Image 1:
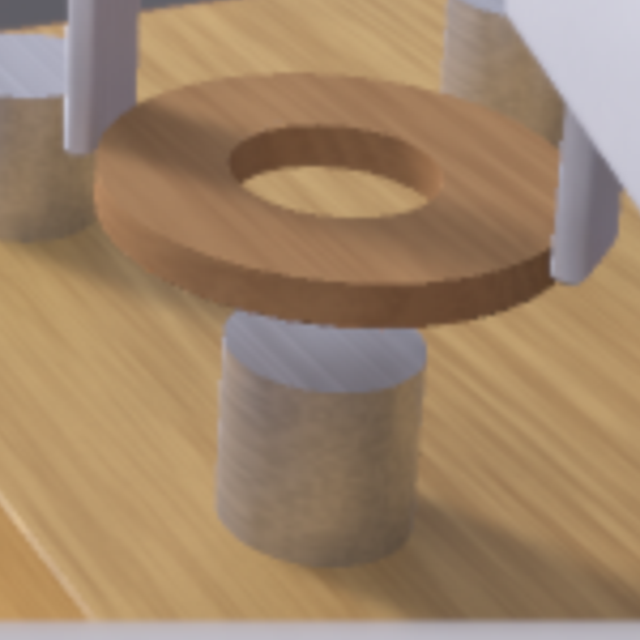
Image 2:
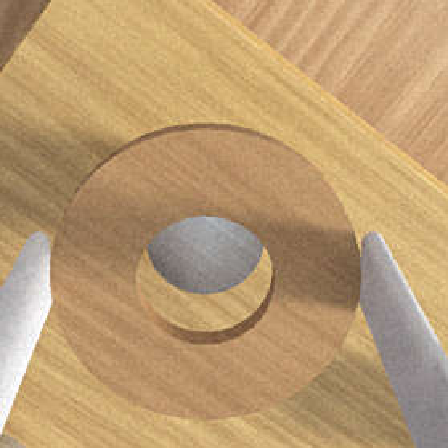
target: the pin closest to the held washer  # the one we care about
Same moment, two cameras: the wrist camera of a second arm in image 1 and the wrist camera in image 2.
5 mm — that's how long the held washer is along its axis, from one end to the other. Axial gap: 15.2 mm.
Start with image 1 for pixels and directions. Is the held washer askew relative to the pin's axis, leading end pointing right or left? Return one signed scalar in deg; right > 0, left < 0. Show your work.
Leading end at (332, 213)
10 mm back along its center line: (338, 127)
If it were straight, that would be at (338, 127)
The difference has a component of 0.0 px right
At about 9.73 px/mm, that's 0.0 / 9.73 = 0.0 mm
Its rear end leans asin(0.0 / 10) = 0° that way
Answer: 0

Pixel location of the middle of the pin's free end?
(324, 341)

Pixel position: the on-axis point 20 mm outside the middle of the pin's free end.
(335, 173)

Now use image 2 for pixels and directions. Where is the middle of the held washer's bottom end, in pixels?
(205, 270)

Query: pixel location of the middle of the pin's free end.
(205, 239)

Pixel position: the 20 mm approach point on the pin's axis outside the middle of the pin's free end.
(205, 280)

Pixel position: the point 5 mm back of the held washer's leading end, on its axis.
(205, 281)

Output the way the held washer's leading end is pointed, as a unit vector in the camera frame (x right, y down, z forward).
[0.00, -0.31, 0.95]

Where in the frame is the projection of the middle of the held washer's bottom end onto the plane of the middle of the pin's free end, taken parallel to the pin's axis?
(205, 240)

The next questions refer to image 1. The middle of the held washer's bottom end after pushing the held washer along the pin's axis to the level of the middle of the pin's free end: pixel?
(324, 340)
